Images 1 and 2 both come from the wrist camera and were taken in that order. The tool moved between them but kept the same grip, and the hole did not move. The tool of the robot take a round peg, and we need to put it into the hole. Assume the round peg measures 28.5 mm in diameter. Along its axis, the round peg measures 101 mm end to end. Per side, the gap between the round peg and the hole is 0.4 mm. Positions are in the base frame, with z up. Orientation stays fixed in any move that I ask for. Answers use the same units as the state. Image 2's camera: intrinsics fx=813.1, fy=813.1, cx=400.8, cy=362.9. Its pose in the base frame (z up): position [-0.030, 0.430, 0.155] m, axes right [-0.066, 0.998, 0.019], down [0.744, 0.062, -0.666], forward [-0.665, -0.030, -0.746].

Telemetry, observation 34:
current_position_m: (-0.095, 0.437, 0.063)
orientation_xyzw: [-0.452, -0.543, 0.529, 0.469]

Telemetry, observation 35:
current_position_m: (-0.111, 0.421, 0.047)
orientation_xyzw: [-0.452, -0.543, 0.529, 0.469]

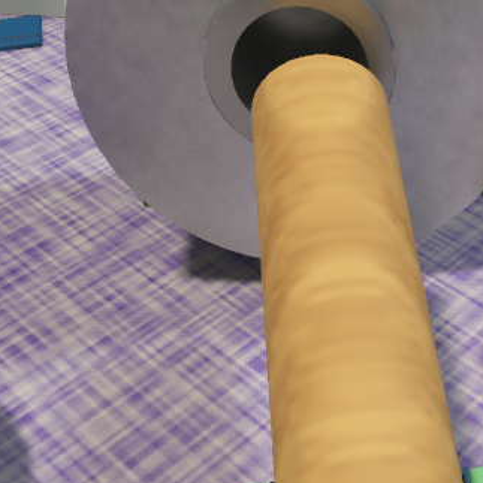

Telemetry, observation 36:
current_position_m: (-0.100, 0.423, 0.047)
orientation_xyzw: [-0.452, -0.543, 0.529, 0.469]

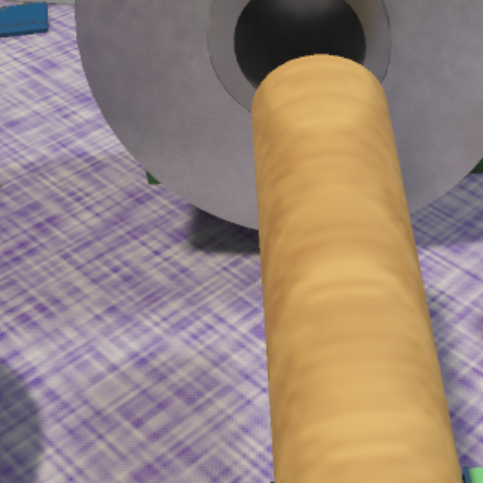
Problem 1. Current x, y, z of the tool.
(-0.100, 0.423, 0.047)

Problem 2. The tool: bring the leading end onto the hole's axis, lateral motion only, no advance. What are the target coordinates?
(-0.099, 0.419, 0.050)

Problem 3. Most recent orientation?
[-0.452, -0.543, 0.529, 0.469]

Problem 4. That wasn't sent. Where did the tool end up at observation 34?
(-0.095, 0.437, 0.063)
